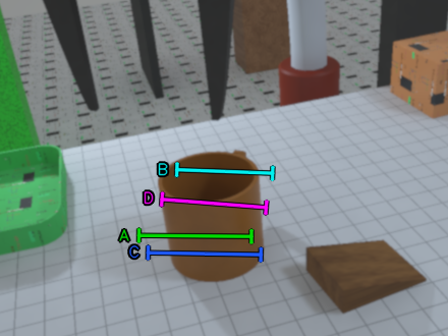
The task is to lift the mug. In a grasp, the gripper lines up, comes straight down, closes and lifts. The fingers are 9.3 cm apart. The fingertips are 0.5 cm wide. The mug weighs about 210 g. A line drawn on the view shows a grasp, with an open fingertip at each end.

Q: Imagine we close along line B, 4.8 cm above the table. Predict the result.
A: It's held firmly, and lifts cleanly.
